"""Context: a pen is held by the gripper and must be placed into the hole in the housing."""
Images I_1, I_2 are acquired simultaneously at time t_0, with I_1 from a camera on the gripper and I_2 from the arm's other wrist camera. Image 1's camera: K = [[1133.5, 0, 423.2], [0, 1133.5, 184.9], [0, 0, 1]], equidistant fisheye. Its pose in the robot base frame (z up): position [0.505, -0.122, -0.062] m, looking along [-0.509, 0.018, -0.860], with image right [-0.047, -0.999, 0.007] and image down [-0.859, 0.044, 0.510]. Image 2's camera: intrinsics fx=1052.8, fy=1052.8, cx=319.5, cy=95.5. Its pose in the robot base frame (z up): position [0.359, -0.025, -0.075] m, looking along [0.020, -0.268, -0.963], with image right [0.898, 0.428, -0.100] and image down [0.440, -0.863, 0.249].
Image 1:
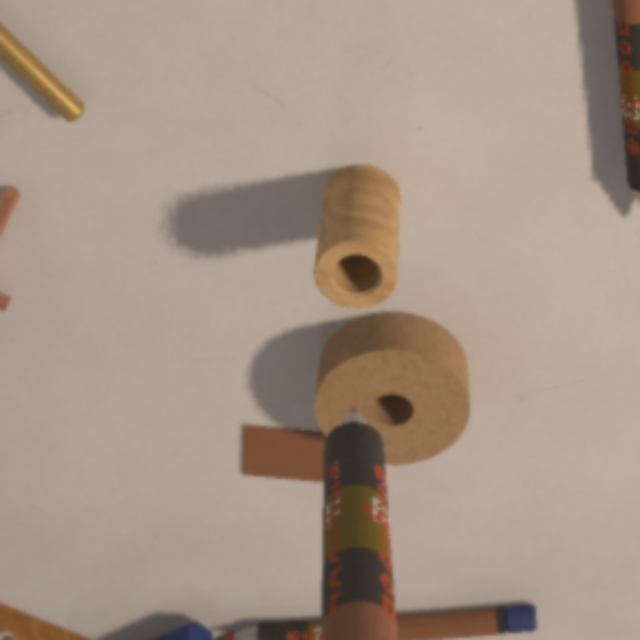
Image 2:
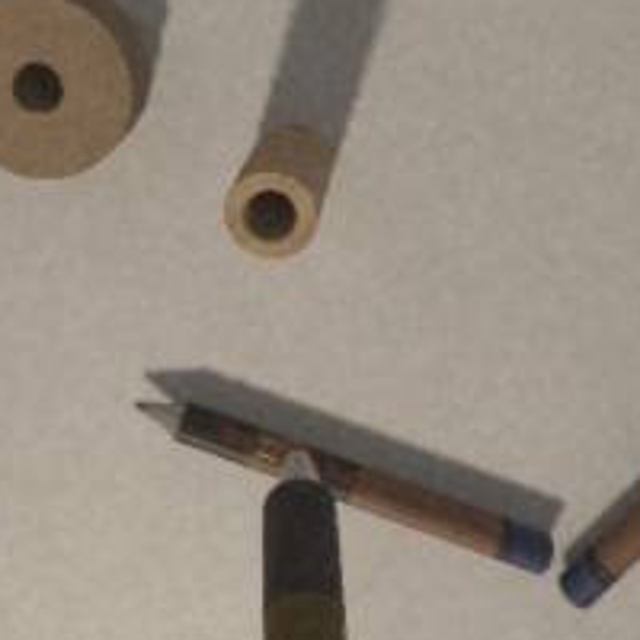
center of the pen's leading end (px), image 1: (353, 409)
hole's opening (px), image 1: (356, 275)
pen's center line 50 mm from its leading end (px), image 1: (358, 607)
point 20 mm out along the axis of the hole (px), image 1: (351, 332)
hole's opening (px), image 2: (270, 215)
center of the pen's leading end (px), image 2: (297, 443)
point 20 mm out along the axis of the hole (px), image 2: (253, 257)
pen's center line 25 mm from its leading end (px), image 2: (303, 594)
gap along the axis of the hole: 60.3 mm
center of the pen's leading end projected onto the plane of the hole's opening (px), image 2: (335, 265)
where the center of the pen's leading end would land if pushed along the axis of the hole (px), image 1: (366, 214)
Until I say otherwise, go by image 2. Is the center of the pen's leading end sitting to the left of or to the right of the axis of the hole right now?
right
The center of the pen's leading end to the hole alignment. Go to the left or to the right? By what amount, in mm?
left, 14.6 mm
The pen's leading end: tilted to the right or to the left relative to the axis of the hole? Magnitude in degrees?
left, 10.4°
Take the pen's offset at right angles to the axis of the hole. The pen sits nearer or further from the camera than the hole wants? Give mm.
Further, 5.8 mm.
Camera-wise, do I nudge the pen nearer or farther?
nearer
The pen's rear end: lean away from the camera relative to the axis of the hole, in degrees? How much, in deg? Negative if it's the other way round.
5.9
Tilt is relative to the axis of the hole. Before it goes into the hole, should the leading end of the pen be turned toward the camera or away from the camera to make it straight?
away
